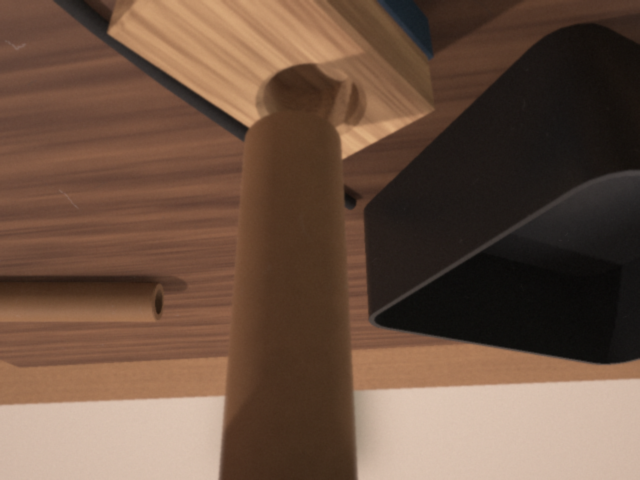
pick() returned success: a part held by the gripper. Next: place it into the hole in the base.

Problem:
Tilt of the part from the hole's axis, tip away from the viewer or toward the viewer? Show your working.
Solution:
If it were straight, the part would be seen about 51° from end-on
It's seen about 49° from end-on
Its tail end leans 51 - 49 = 2° toward the viewer, so its tip points away from the viewer
=> Away

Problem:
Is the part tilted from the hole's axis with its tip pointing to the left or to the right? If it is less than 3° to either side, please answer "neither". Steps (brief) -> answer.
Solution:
Tip at [293, 145]
50 mm back along its center line: [290, 324]
If it were straight, that would be at [287, 327]
The difference has a component of 2.9 px to the right
At about 4.64 px/mm, that's 2.9 / 4.64 = 0.6 mm
Its tail end leans asin(0.6 / 50) = 1° that way, so its tip points to the left
=> neither
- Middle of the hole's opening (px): [311, 105]
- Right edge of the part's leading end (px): [341, 146]
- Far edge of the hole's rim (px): [309, 137]
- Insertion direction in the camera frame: [0.00, -0.88, 0.48]
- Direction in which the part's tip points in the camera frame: [-0.02, -0.86, 0.52]
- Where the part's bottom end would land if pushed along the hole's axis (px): [294, 105]
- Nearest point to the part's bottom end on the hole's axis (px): [310, 145]
